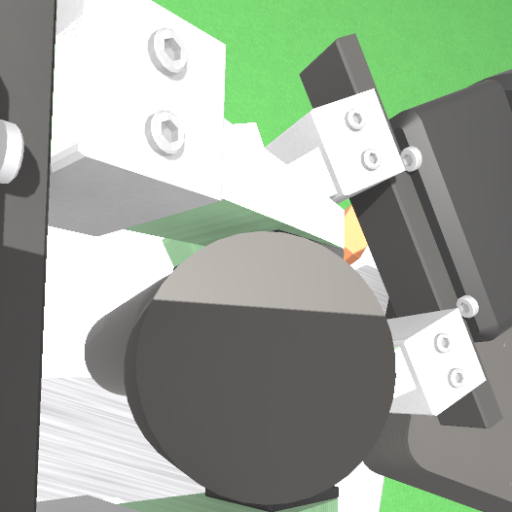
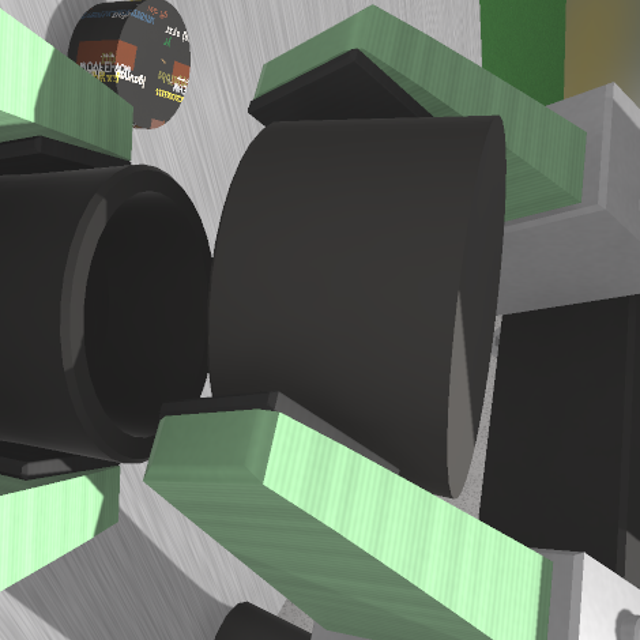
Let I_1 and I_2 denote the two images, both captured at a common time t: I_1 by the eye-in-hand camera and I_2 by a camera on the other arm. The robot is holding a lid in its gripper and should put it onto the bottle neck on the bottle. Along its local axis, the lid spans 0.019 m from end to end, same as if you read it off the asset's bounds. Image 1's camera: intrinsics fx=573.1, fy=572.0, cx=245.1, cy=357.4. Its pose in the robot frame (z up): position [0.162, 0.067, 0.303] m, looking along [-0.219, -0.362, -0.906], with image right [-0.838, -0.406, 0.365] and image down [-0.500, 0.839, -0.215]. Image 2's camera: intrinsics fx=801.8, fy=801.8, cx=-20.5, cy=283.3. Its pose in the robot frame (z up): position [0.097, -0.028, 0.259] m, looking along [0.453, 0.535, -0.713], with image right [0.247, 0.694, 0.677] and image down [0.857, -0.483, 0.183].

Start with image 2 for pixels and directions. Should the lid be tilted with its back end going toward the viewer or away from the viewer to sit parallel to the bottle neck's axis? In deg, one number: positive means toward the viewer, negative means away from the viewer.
+4.6
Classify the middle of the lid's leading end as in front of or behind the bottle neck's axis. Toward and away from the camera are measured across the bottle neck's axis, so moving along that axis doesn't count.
behind
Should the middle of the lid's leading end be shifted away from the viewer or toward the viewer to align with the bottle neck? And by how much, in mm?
toward, 12 mm
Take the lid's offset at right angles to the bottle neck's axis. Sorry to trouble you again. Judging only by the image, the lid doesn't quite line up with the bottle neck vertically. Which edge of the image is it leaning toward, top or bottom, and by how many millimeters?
Top, 3 mm
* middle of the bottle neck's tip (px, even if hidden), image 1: (272, 323)
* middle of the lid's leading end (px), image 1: (235, 371)
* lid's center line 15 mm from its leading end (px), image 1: (265, 367)
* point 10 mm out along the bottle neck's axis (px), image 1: (299, 317)
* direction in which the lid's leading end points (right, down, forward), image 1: [-0.28, 0.06, 0.96]
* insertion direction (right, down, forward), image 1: [-0.38, 0.03, 0.92]
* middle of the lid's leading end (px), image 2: (269, 288)
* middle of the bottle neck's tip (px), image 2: (152, 314)
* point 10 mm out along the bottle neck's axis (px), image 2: (252, 319)
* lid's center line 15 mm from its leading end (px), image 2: (432, 304)
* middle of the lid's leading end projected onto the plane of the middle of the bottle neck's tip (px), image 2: (210, 287)
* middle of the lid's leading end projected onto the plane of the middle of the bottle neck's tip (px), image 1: (220, 371)
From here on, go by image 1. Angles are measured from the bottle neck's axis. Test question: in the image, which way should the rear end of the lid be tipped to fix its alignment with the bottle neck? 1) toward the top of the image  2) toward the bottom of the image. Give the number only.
2
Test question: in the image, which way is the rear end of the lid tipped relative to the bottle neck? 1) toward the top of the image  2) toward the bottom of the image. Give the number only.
1
